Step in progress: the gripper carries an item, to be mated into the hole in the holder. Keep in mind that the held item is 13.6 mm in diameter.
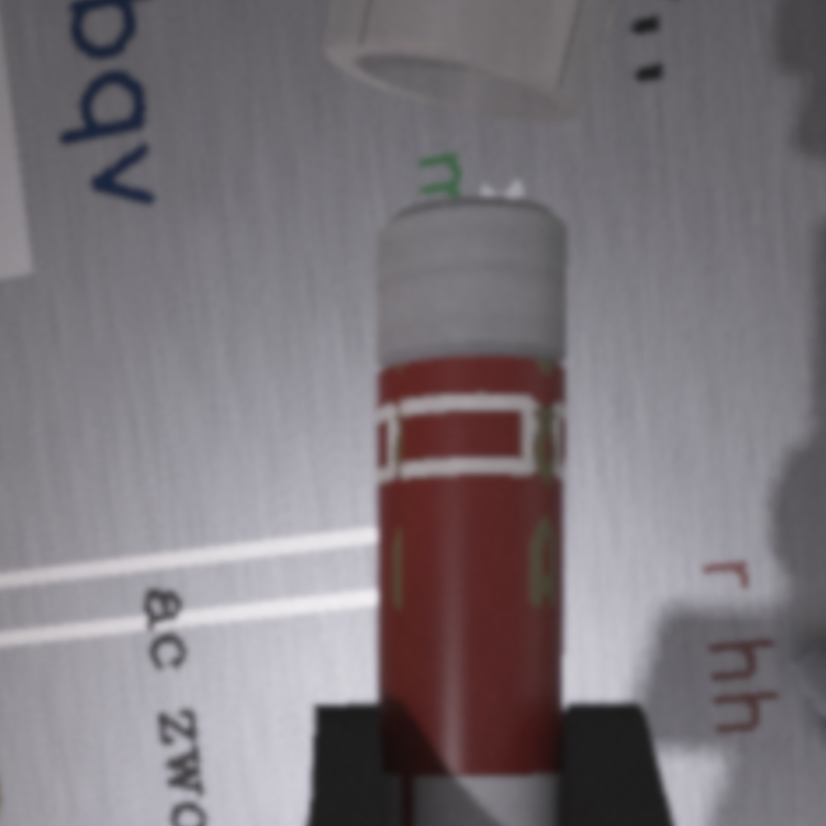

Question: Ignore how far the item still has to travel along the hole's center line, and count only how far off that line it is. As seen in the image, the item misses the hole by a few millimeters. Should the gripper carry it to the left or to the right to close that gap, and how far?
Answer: To the left, 3 mm
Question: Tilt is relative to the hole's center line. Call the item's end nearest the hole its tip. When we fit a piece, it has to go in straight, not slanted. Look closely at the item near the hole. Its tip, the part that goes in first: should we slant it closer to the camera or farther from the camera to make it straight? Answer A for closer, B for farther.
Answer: A
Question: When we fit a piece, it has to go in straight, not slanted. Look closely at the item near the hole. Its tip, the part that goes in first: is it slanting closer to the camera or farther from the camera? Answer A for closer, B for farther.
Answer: B
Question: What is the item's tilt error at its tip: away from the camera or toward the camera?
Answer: The tip is off by 9.9° away from the camera.
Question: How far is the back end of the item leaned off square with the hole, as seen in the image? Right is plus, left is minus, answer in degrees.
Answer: 13.4°
